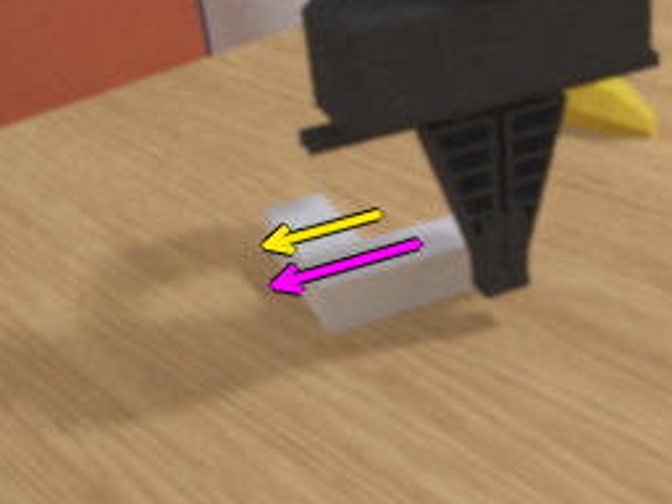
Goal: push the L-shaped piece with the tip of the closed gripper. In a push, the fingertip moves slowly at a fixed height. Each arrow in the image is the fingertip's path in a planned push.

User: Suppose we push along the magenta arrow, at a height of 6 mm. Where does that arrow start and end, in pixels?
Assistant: From [417, 243] to [276, 284]

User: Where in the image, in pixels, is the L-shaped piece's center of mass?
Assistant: [363, 260]

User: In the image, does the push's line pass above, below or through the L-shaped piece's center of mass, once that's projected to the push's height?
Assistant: Above it

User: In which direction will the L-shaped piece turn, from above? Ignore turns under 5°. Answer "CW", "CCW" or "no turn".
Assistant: CCW
